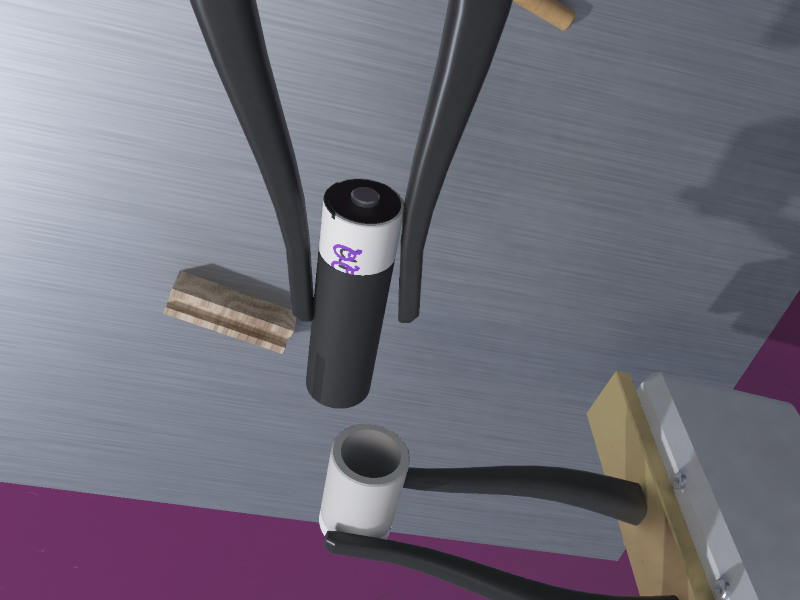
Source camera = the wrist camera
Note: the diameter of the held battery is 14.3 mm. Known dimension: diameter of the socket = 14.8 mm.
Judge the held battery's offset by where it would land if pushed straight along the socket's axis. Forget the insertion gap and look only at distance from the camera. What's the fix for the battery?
Move it away from the camera.

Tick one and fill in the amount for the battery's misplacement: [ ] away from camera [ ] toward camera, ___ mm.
Toward camera, 2.1 mm

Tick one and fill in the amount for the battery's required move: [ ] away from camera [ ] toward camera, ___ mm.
Away from camera, 2.1 mm

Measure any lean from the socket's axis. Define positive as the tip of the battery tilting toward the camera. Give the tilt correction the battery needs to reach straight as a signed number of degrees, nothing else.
5

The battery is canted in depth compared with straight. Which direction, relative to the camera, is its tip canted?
Away from the camera

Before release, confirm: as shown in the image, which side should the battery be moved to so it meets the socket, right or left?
Right

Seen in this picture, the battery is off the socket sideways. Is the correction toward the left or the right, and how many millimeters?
Toward the right, 10.7 mm
